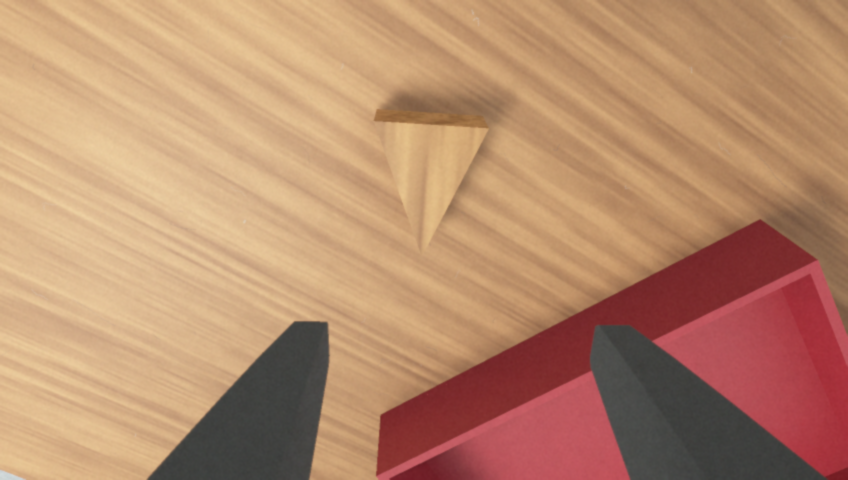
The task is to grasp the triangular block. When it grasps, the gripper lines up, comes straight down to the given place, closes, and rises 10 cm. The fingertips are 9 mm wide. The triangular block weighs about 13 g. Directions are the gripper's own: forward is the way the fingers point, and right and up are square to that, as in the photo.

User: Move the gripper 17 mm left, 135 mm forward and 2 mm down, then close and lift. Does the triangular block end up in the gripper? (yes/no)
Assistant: no

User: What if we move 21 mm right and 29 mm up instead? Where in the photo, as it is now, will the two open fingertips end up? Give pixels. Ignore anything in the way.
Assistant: [451, 189] and [744, 194]

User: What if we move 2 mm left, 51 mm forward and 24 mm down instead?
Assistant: [349, 307] and [522, 309]
